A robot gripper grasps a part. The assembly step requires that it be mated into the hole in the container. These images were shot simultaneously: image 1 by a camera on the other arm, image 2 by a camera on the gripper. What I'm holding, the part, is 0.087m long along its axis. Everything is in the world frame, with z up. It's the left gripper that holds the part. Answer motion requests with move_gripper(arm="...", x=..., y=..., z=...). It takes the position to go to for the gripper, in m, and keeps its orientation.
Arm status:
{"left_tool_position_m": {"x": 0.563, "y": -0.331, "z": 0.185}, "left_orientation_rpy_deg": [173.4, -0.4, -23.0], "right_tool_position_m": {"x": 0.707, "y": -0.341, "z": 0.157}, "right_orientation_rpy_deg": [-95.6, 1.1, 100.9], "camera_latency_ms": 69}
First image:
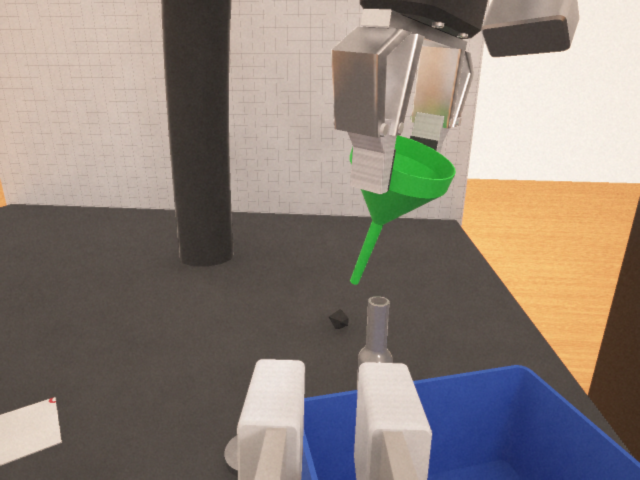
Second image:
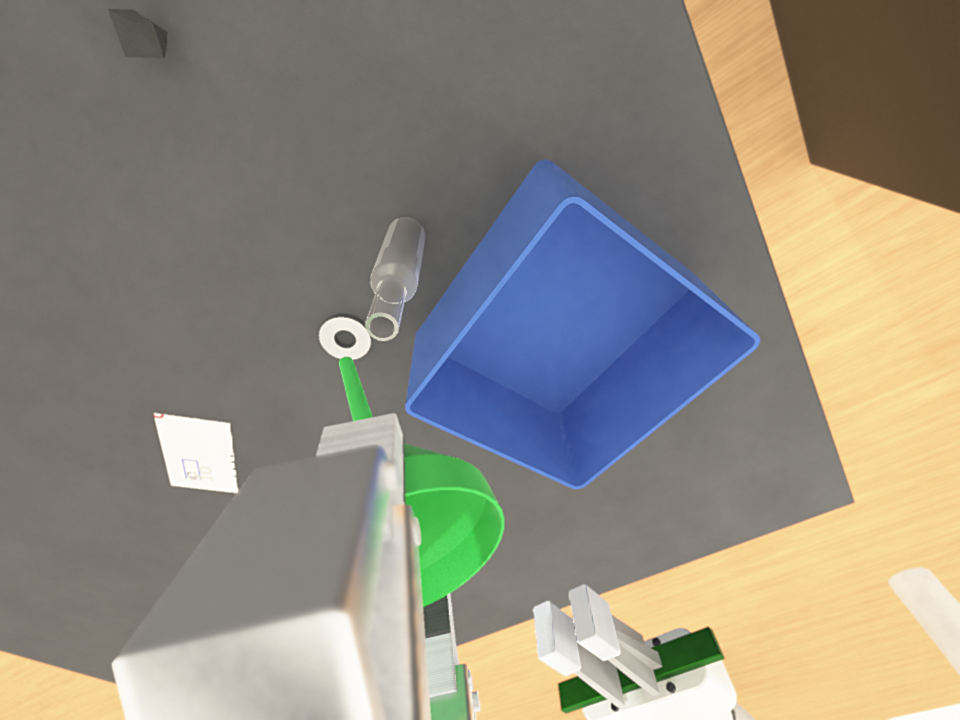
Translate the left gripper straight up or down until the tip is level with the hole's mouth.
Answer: move_gripper(arm="left", x=0.563, y=-0.331, z=0.173)
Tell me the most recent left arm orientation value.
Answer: [173.4, -0.4, -23.0]
